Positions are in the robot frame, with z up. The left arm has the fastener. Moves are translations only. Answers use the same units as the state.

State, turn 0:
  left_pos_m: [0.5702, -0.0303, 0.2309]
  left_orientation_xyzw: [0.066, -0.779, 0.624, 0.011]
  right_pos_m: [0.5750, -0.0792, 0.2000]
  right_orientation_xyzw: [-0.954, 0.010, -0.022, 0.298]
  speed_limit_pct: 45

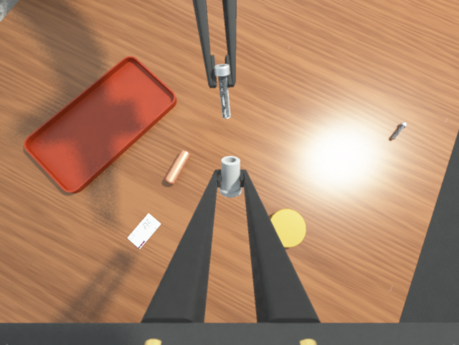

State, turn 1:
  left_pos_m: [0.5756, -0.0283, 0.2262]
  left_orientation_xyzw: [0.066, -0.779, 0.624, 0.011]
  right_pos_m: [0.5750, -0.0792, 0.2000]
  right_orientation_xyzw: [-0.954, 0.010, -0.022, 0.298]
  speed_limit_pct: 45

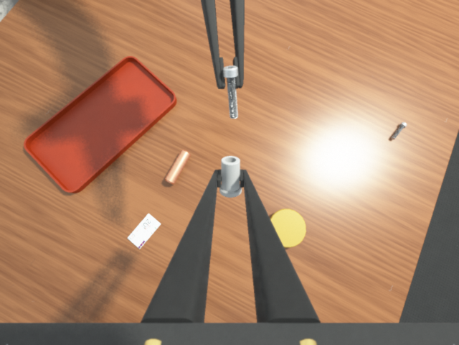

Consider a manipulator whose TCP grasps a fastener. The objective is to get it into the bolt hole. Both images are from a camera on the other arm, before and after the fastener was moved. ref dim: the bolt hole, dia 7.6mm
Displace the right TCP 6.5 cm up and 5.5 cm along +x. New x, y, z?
[0.6300, -0.0792, 0.2650]

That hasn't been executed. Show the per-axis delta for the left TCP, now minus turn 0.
[0.0054, 0.0020, -0.0047]
